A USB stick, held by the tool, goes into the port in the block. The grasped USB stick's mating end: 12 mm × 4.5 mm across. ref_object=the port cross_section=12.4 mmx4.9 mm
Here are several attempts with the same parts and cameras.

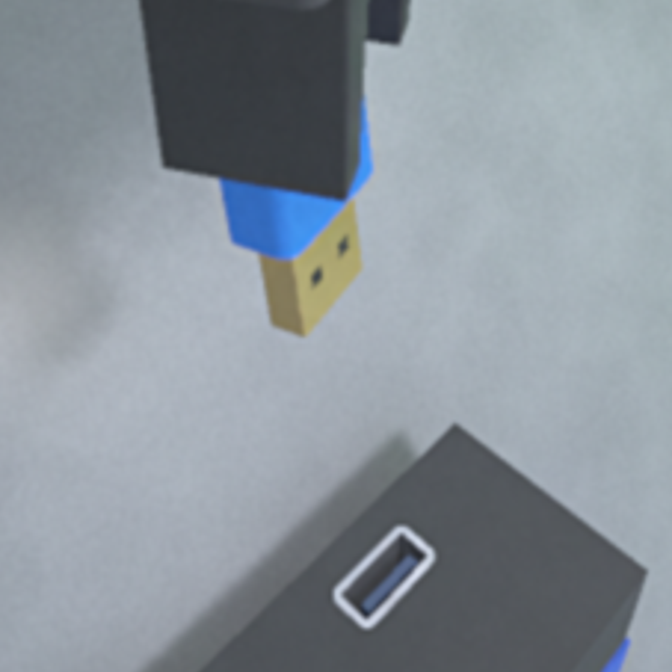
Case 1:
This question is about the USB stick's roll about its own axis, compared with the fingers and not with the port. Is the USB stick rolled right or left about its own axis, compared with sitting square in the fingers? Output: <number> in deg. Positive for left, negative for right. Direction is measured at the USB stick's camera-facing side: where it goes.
+17
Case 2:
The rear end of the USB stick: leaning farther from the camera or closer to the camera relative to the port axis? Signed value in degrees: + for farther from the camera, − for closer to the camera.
+6
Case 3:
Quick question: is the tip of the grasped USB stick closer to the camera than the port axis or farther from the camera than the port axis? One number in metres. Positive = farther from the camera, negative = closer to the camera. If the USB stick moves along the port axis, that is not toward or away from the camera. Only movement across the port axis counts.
+0.0013
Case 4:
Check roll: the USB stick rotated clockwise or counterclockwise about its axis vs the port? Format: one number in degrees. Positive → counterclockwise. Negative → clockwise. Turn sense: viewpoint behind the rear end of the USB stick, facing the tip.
+13
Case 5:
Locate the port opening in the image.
(384, 575)
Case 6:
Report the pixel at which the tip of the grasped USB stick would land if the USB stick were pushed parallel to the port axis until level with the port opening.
(313, 559)
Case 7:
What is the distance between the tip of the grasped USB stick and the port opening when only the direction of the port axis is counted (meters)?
0.0506 m

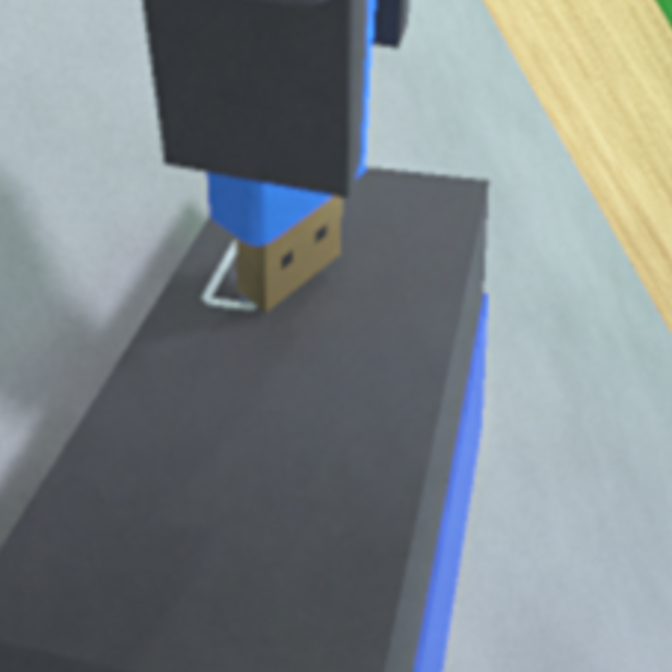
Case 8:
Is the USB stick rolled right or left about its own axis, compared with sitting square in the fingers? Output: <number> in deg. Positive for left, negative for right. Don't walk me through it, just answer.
+29
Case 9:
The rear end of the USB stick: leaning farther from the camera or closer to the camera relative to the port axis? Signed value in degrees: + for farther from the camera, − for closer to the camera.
-11
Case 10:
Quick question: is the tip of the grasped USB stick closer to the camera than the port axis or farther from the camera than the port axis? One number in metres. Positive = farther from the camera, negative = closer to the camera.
-0.0037
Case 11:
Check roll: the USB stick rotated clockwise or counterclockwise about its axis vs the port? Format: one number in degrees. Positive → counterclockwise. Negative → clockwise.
-29
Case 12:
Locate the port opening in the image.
(248, 268)
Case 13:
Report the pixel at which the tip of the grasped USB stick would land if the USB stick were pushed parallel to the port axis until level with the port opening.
(289, 286)
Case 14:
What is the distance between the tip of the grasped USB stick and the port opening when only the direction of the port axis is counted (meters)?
0.0017 m

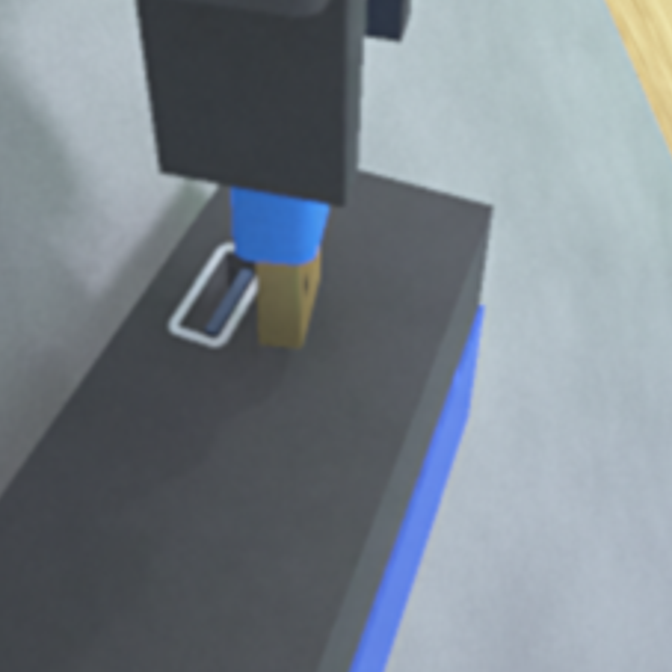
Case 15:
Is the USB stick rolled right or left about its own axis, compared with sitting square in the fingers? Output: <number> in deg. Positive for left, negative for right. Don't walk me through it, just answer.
-6
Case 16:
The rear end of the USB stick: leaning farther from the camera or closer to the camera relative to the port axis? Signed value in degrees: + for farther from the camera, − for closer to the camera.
+10
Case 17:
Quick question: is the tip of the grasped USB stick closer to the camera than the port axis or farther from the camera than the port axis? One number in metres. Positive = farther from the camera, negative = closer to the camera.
-0.0053
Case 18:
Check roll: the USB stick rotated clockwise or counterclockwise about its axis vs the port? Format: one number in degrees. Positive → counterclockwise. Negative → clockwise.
+13
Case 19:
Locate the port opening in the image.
(222, 292)
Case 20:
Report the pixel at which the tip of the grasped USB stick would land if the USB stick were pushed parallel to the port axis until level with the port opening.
(290, 327)
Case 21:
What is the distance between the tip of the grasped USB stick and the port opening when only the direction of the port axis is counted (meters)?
0.0027 m

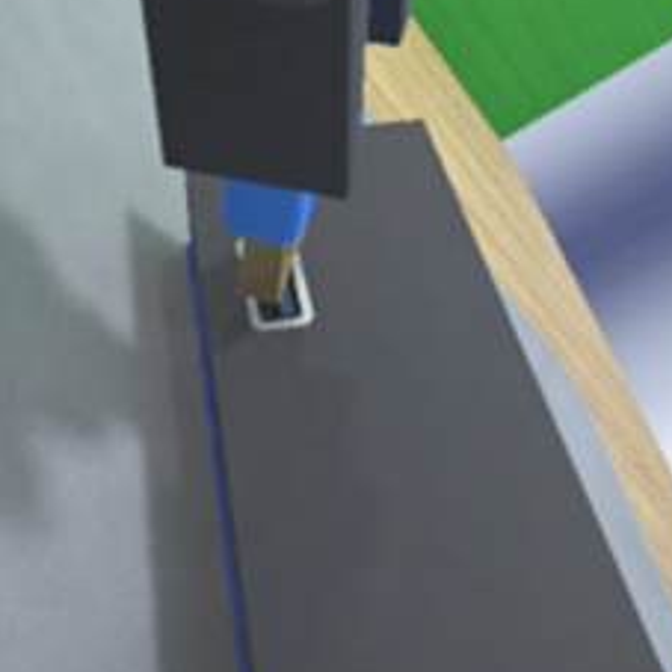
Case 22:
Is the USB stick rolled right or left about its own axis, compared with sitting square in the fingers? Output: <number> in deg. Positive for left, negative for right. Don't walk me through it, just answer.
0
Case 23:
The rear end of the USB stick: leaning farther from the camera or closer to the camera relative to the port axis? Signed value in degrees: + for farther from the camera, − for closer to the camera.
-3
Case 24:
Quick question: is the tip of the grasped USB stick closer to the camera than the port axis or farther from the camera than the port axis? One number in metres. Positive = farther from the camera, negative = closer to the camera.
0.0000
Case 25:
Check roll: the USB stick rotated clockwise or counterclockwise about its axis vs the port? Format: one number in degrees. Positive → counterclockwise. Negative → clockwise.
-25
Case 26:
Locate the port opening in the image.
(273, 278)
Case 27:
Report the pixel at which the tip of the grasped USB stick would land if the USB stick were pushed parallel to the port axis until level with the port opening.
(273, 278)
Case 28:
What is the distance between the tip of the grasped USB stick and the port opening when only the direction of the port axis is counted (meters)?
0.0030 m

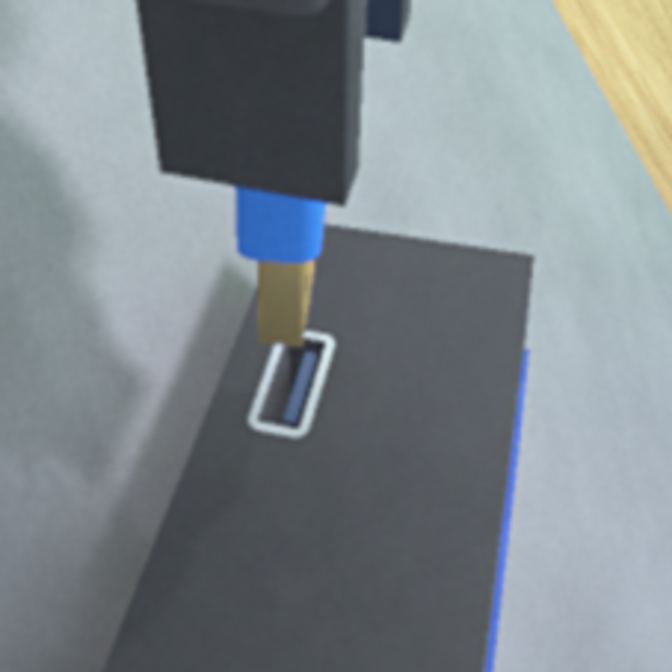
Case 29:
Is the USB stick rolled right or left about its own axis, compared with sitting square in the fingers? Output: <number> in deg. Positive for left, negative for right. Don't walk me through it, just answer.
-9
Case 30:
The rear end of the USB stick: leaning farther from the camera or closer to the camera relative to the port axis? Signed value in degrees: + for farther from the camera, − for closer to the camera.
+8
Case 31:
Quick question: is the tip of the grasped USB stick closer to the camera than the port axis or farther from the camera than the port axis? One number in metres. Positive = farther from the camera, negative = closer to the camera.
0.0000
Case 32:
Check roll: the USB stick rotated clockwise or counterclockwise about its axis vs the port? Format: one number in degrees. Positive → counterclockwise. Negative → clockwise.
+9
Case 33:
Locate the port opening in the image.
(292, 380)
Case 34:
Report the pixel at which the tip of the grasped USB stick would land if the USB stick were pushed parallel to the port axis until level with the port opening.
(292, 380)
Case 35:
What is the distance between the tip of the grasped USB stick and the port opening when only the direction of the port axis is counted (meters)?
0.0117 m

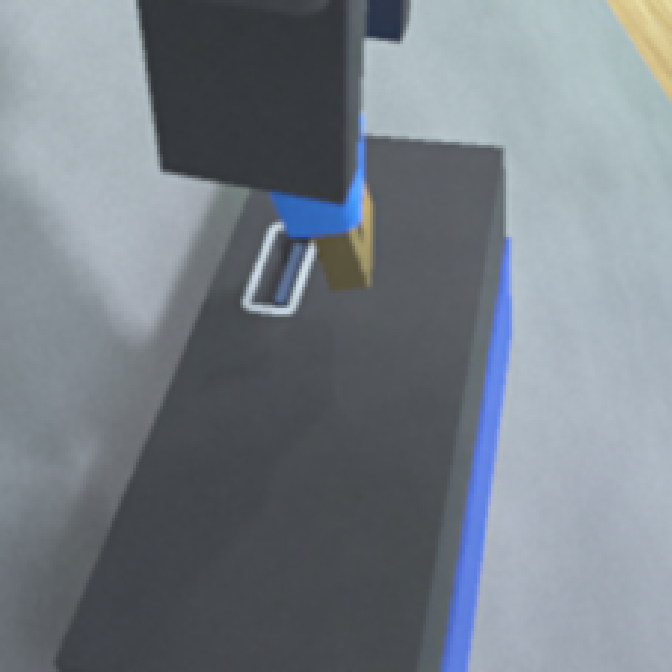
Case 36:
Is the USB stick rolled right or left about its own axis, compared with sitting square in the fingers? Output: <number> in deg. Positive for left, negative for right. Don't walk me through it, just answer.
-10
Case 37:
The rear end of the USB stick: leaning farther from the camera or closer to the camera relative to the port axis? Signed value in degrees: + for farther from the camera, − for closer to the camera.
-1
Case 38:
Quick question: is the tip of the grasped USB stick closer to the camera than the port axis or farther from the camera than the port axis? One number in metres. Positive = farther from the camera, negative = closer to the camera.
-0.0082
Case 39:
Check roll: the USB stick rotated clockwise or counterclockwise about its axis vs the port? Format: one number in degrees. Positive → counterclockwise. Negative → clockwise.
+11
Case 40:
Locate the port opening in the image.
(282, 267)
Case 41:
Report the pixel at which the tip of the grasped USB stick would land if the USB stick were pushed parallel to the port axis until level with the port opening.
(359, 307)
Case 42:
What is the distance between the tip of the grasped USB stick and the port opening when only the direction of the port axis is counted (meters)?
0.0103 m

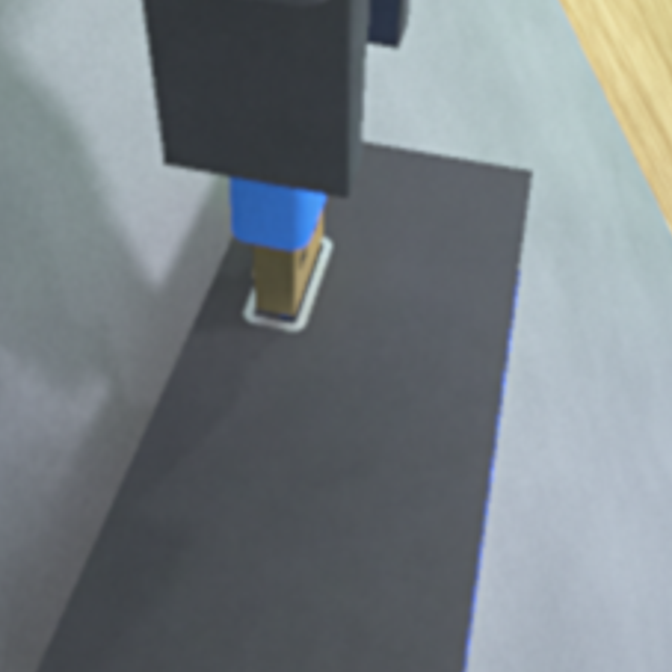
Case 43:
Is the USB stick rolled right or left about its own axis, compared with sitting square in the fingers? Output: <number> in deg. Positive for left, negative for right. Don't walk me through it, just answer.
0
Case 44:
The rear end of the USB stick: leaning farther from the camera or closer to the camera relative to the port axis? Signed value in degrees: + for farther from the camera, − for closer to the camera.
0
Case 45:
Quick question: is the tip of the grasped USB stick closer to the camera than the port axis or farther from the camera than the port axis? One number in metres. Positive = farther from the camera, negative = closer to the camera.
0.0000
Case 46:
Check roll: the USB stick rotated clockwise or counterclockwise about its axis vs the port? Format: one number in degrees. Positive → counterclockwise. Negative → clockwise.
0
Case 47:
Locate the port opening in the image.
(289, 278)
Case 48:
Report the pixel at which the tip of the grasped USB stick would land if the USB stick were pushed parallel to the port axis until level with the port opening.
(289, 278)
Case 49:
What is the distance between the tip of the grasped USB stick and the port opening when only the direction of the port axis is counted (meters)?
0.0009 m

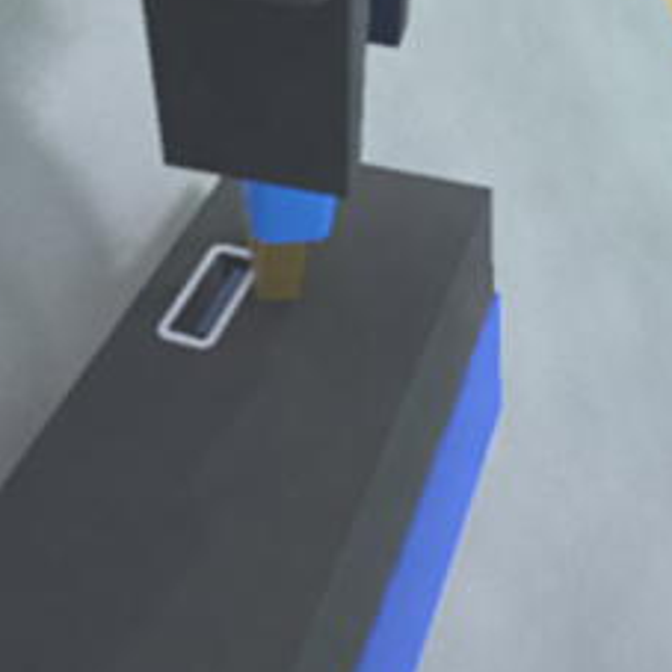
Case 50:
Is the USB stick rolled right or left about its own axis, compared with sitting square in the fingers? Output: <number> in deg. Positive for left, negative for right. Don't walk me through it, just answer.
-25
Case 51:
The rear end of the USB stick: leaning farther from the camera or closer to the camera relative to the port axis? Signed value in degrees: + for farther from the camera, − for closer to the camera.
-7
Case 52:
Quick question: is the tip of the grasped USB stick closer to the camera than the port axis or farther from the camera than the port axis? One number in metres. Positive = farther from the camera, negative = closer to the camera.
+0.0023
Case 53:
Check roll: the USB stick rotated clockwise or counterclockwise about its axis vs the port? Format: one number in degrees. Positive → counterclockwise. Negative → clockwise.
+33
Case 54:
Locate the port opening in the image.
(212, 293)
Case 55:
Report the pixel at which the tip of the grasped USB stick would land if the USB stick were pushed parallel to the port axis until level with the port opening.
(271, 265)
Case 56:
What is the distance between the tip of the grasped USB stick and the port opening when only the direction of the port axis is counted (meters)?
0.0012 m
